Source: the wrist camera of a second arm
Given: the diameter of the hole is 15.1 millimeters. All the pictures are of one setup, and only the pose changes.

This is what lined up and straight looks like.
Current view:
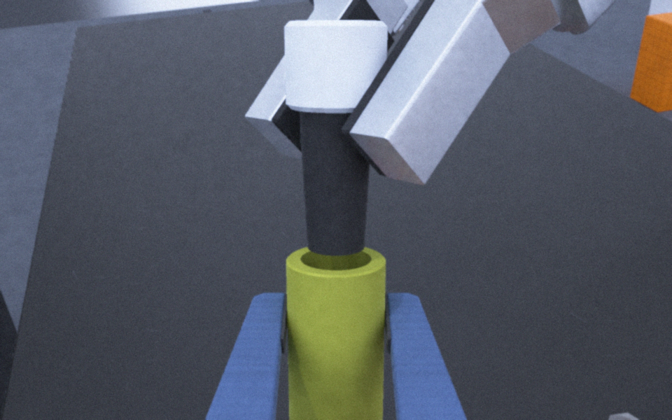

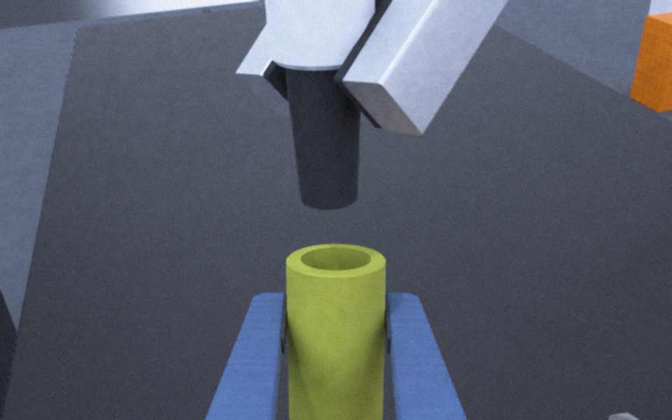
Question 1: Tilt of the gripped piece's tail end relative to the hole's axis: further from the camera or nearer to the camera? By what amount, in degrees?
nearer, 12 deg

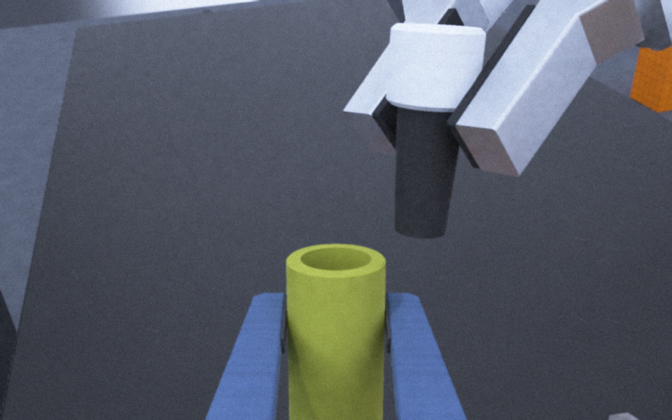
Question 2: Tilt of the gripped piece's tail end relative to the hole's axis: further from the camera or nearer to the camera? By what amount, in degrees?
nearer, 3 deg
